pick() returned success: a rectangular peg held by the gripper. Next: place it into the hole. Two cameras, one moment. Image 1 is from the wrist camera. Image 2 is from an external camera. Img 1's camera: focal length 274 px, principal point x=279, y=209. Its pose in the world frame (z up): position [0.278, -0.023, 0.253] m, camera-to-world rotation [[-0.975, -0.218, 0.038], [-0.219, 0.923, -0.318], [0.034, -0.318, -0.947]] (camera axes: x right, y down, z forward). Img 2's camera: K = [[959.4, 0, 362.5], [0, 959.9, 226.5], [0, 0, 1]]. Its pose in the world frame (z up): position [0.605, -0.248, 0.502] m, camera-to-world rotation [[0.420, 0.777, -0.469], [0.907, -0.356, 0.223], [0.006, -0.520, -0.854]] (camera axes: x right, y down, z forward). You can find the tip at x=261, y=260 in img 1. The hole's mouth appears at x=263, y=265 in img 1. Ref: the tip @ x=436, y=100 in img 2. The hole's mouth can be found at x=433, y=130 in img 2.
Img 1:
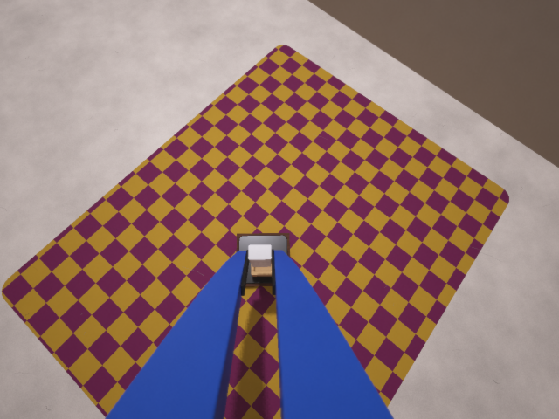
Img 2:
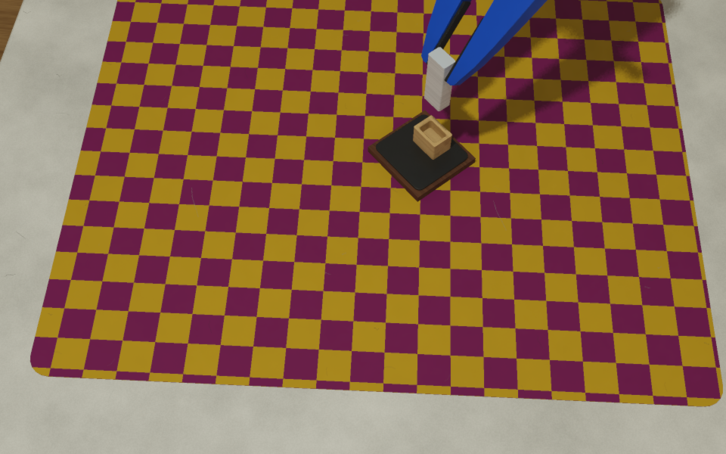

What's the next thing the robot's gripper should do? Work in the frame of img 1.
It's lined up and straight, so guide it straight in.
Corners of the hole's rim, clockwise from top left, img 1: x=254, y=259, x=271, y=259, x=272, y=271, x=253, y=272
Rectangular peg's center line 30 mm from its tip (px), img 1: x=260, y=254
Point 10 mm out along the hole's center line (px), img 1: x=262, y=264
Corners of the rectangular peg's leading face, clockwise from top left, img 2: x=423, y=97, x=434, y=90, x=450, y=104, x=438, y=111
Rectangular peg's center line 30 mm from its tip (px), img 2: x=440, y=68
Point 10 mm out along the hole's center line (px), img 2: x=434, y=121
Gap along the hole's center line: 30.5 mm
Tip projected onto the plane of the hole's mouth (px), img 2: x=433, y=131
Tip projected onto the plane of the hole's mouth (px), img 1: x=262, y=265
